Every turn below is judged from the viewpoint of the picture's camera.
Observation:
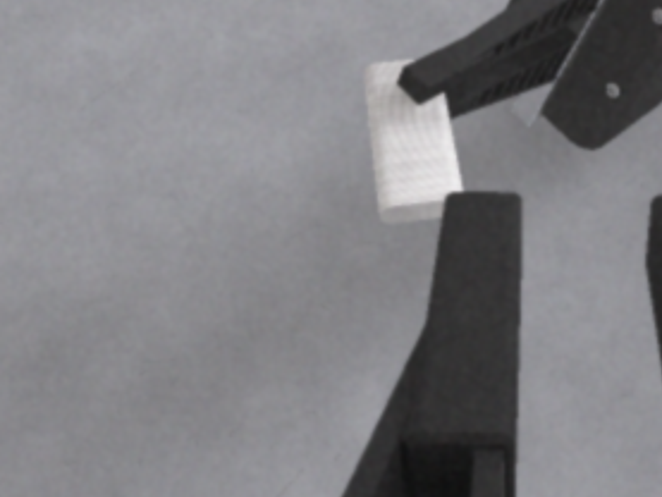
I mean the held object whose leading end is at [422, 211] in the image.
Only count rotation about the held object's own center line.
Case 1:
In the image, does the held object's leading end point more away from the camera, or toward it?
toward

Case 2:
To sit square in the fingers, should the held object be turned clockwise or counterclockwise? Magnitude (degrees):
18.4 deg clockwise
